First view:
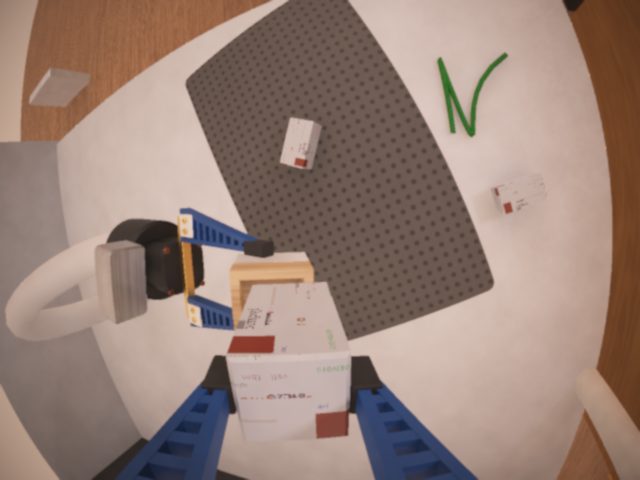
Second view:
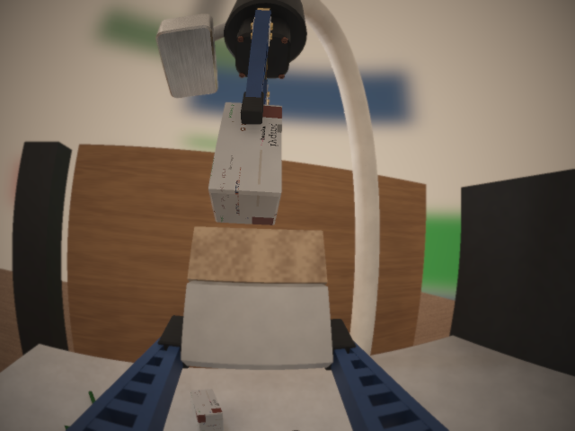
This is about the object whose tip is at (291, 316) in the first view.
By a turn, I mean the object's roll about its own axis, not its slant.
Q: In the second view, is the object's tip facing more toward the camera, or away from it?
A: Toward
